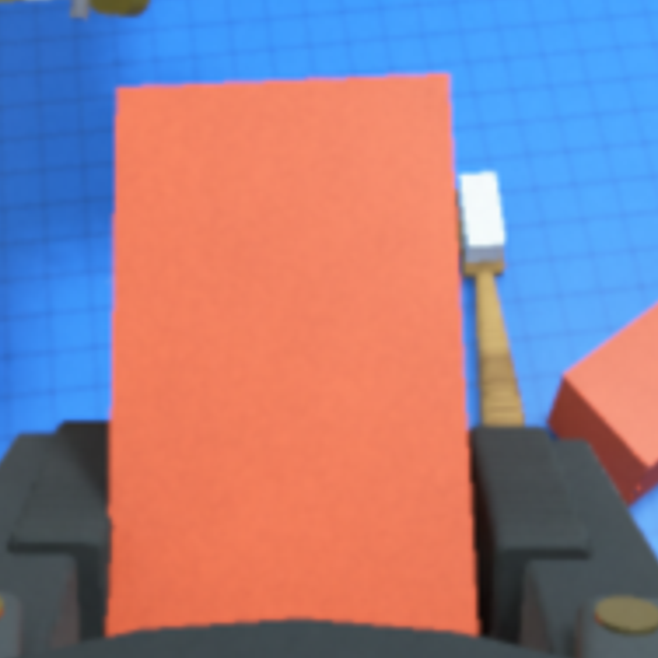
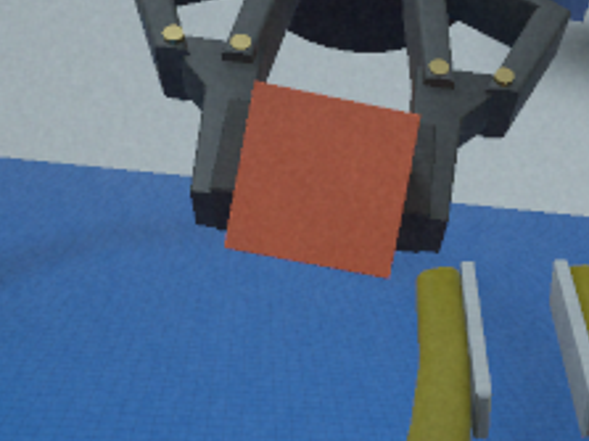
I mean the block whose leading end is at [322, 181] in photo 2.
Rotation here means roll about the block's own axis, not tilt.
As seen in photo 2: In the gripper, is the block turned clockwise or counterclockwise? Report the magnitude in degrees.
clockwise, 4.3 degrees
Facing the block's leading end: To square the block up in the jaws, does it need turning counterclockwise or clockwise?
counterclockwise
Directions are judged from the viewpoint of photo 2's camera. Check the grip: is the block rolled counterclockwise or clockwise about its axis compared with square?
clockwise
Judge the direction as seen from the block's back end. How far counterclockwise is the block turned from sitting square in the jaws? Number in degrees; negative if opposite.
4.3
